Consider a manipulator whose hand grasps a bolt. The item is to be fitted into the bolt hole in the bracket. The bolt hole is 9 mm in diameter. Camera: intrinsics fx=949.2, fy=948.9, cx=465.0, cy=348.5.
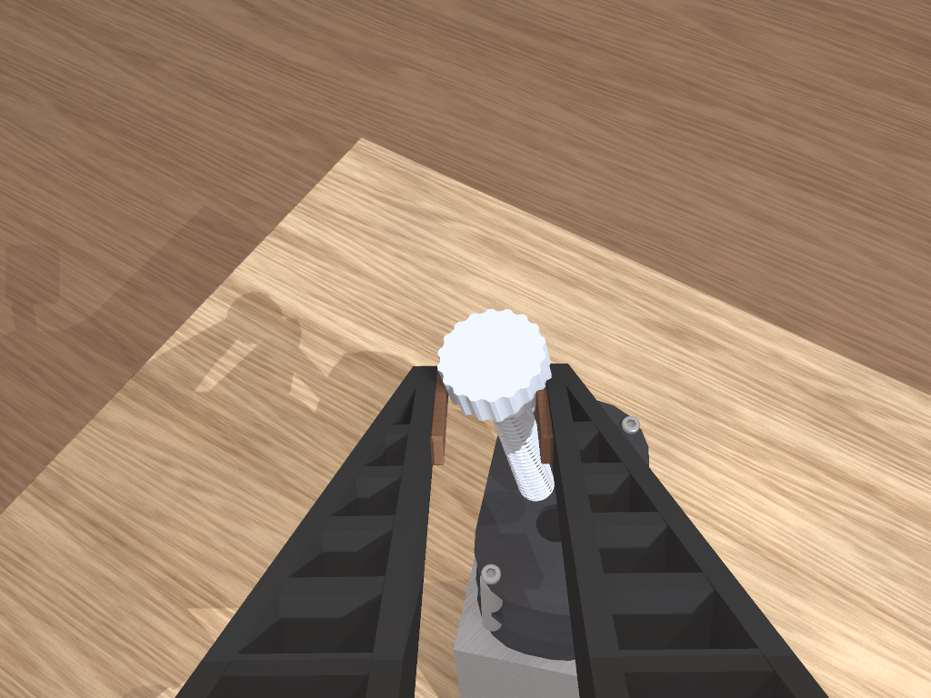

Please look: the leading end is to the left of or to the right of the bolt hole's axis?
Left

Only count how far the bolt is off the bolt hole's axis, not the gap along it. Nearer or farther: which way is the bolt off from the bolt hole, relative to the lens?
Farther

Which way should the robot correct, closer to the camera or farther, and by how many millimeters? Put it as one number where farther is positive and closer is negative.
-4 mm

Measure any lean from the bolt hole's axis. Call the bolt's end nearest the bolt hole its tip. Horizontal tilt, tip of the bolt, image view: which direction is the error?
Right

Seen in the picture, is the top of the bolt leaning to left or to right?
left

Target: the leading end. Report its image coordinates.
(536, 485)

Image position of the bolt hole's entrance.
(555, 523)

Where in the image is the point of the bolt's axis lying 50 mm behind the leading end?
(494, 364)

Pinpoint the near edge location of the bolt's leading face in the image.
(535, 501)

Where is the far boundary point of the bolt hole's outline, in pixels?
(557, 504)

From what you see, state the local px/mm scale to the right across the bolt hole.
4.5

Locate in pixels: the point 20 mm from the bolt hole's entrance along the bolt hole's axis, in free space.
(560, 484)

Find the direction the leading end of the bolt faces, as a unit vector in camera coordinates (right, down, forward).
[0.21, 0.54, 0.81]

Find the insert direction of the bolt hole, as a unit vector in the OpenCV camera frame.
[0.03, 0.55, 0.84]

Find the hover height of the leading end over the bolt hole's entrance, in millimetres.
10 mm

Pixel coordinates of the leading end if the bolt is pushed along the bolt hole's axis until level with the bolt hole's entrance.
(535, 503)

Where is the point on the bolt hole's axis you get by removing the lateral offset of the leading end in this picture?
(558, 505)

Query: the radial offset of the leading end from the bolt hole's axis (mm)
7 mm
